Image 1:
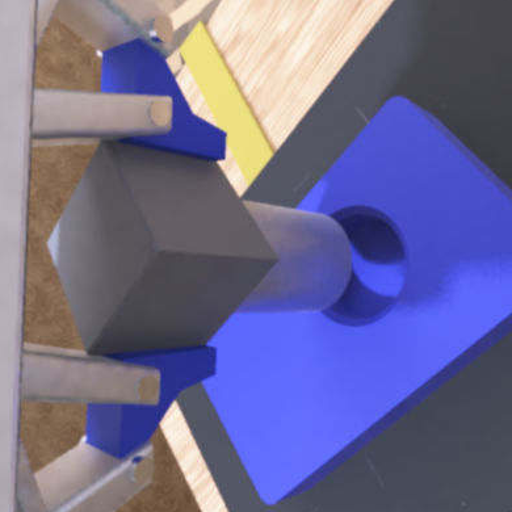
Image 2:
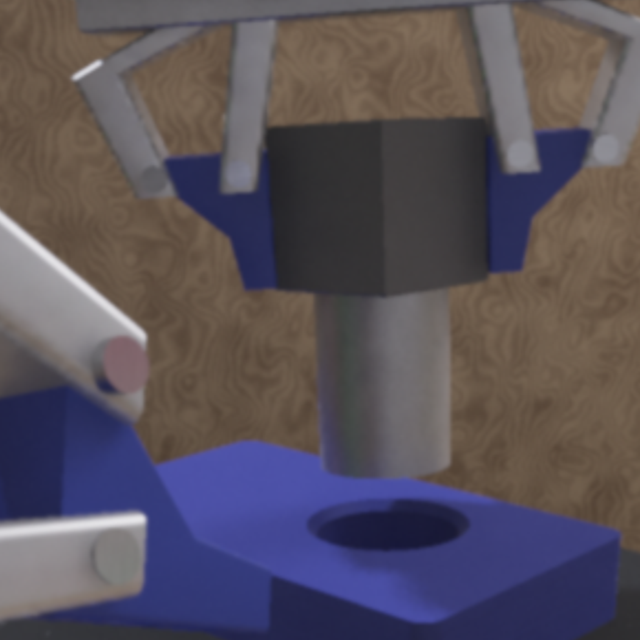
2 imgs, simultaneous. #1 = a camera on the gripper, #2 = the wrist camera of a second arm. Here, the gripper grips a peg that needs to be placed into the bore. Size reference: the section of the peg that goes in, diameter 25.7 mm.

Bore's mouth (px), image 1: [352, 265]
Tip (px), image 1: [311, 262]
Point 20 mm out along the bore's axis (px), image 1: [308, 260]
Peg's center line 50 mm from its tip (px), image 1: [149, 250]
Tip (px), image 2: [385, 463]
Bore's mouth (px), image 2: [387, 523]
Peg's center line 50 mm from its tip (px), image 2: [378, 193]
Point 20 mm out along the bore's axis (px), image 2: [387, 422]
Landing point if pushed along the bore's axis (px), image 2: [385, 513]
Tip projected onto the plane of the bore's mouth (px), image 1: [333, 264]
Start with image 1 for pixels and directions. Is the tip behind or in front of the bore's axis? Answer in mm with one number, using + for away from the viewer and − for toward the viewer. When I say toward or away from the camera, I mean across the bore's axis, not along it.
6.3
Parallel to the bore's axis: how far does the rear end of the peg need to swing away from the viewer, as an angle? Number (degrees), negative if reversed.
-3
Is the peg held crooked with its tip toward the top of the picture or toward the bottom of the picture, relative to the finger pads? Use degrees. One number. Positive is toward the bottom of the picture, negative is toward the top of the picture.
1
